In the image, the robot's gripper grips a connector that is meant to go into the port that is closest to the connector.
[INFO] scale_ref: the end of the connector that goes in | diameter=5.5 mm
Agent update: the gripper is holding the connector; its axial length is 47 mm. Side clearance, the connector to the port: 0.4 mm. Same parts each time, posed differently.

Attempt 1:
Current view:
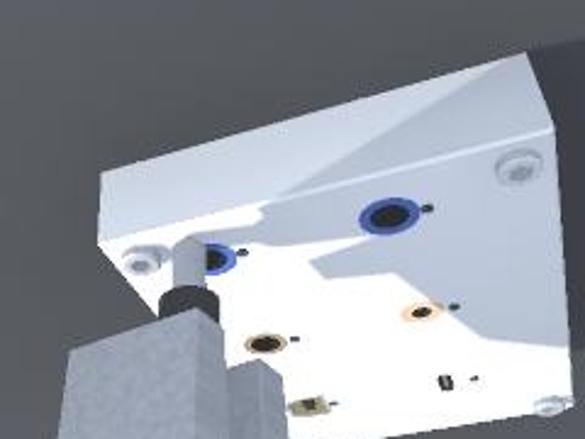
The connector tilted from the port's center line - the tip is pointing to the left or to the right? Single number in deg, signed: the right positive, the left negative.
1
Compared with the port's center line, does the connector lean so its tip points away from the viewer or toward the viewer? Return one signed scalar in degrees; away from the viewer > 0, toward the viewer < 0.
-1
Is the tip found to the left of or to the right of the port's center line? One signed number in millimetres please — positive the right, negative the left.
-3.3
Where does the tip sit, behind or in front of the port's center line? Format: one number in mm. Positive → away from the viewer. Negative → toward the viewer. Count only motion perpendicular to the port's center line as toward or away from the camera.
-5.2
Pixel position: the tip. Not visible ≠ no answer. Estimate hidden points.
(188, 244)
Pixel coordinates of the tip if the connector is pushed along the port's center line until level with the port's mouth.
(188, 242)

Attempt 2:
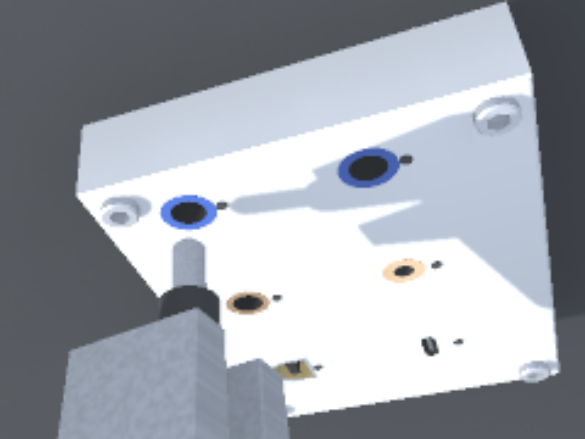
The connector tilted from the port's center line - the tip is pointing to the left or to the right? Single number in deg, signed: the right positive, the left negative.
0
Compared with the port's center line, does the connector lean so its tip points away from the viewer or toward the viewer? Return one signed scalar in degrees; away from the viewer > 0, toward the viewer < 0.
0
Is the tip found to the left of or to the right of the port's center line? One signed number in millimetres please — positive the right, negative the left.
0.0
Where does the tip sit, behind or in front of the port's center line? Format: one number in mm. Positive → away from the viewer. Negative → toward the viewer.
0.0
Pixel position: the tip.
(188, 244)
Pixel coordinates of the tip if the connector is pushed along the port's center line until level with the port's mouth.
(188, 212)

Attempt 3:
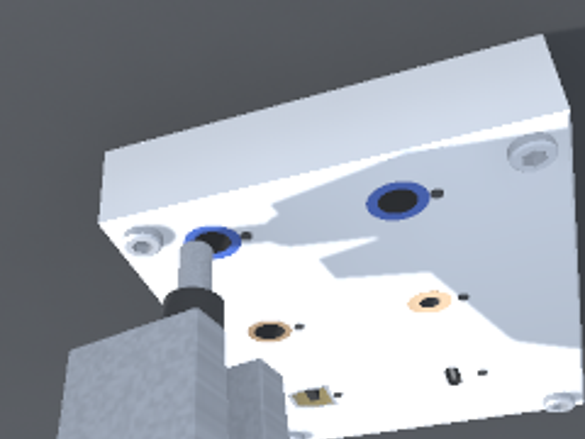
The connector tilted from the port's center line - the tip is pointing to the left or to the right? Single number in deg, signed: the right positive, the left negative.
2
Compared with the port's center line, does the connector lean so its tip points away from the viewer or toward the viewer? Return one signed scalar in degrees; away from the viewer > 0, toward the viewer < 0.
0
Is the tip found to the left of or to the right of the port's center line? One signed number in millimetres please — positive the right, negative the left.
-2.7
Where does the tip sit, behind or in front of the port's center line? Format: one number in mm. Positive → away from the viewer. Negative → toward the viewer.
-0.4
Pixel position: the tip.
(196, 247)
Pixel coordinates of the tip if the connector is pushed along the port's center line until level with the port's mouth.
(196, 241)

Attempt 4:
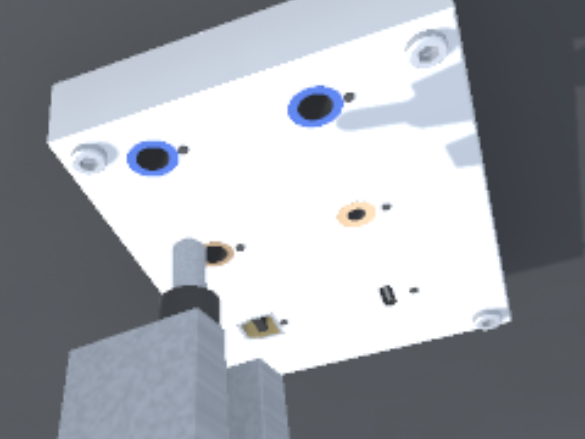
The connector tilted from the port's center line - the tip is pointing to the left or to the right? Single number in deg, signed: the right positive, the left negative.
2
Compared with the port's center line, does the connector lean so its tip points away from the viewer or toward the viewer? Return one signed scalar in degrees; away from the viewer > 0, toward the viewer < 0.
-3
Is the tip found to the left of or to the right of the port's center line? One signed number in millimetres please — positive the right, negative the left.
5.6
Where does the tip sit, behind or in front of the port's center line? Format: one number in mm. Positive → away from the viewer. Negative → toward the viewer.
-1.6
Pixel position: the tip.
(188, 244)
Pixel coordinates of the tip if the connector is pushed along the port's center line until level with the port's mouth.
(183, 151)
